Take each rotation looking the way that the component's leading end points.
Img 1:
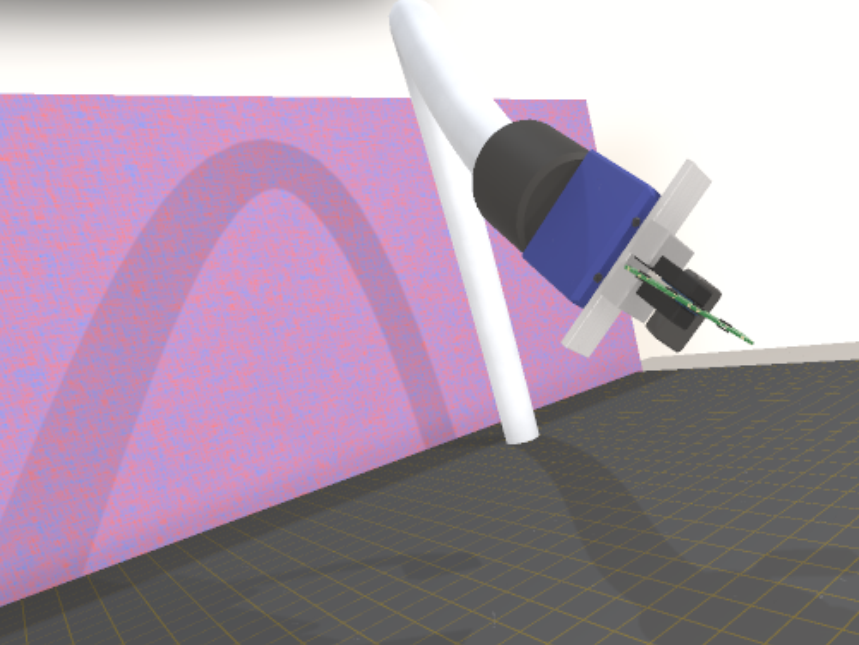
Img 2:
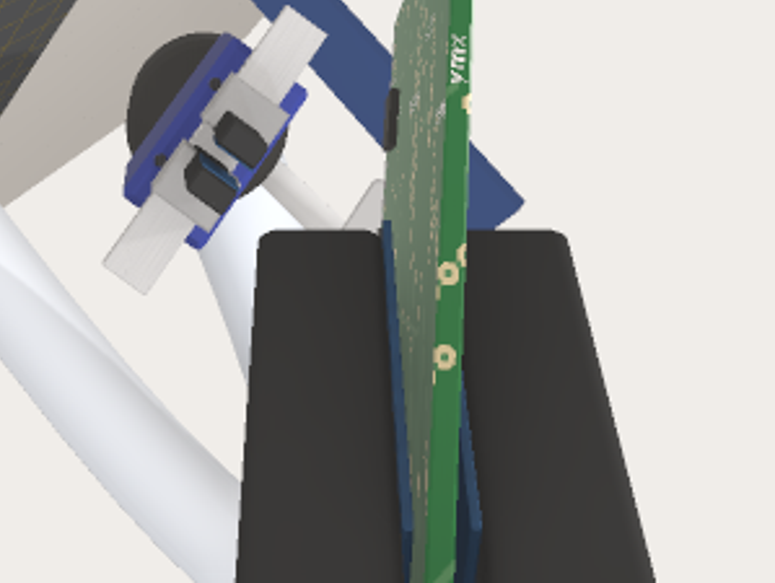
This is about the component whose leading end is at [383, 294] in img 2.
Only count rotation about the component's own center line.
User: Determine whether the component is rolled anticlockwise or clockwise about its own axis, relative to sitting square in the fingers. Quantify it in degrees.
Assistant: 5° clockwise
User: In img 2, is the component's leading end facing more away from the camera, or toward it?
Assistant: Away
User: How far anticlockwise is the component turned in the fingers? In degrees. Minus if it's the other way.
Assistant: -5
